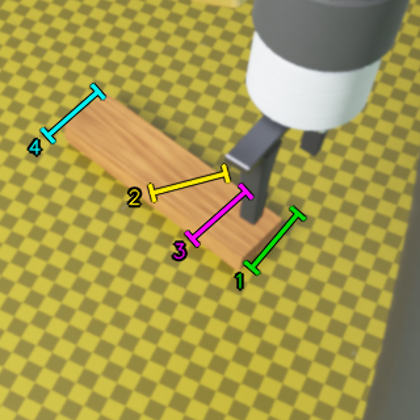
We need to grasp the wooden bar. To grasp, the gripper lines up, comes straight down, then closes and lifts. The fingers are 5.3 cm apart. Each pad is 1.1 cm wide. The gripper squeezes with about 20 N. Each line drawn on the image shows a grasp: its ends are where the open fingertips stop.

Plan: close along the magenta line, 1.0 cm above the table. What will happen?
It's held firmly, and lifts cleanly.
